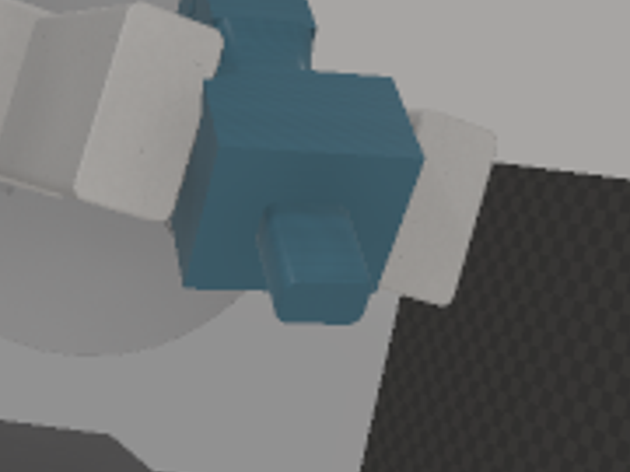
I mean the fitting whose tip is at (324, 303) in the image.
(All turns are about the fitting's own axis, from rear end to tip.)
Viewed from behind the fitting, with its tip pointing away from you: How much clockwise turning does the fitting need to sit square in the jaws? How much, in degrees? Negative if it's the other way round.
-15.7
